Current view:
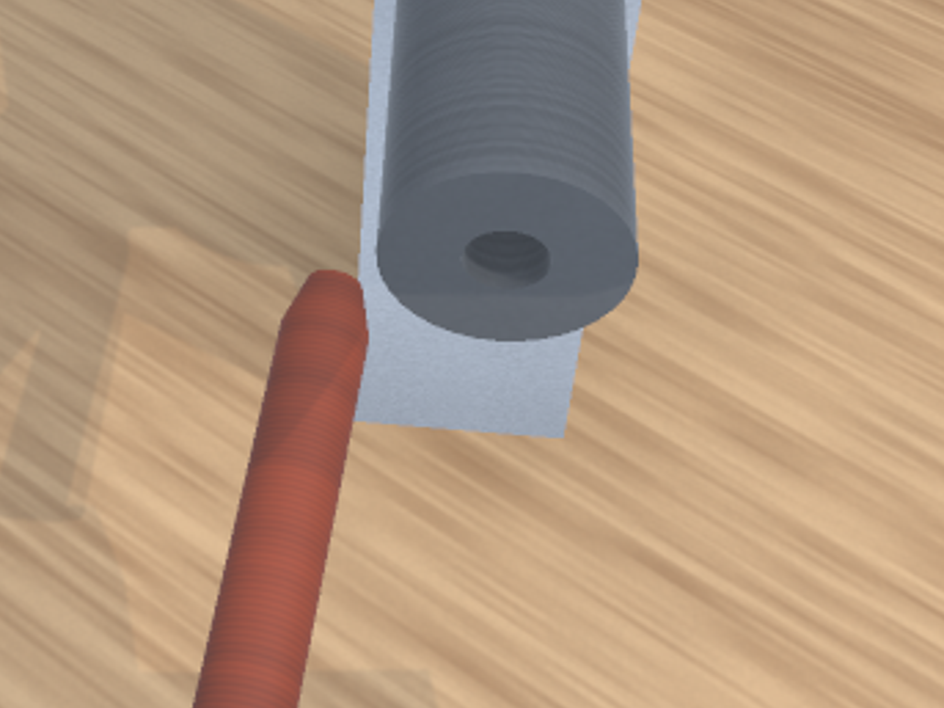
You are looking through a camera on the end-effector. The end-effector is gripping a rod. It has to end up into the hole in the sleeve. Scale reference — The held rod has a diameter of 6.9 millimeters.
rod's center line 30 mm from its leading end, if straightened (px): (298, 649)
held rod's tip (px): (334, 284)
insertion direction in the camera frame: [0.08, -0.64, 0.76]
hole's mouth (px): (506, 260)
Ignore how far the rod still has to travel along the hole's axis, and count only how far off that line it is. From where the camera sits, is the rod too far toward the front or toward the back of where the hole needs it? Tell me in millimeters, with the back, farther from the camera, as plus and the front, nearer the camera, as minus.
-3.9 mm
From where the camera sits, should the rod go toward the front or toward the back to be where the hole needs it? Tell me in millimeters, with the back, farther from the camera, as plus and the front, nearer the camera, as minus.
+3.9 mm
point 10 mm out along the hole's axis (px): (504, 362)
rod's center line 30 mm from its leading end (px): (252, 671)
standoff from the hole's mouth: 6.8 mm
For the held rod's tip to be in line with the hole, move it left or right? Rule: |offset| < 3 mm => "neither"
right
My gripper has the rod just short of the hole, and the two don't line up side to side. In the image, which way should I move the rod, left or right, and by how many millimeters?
Right, 13.4 mm
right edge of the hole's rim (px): (551, 263)
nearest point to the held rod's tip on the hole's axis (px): (505, 328)
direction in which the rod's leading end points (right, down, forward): [0.18, -0.73, 0.65]
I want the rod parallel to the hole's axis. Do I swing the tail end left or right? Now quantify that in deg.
right, 6°
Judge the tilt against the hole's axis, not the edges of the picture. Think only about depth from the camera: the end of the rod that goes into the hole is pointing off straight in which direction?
Toward the camera
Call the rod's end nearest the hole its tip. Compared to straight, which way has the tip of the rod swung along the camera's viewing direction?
Toward the camera
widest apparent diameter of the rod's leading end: 56 px
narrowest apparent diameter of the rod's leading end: 28 px
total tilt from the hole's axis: 10°
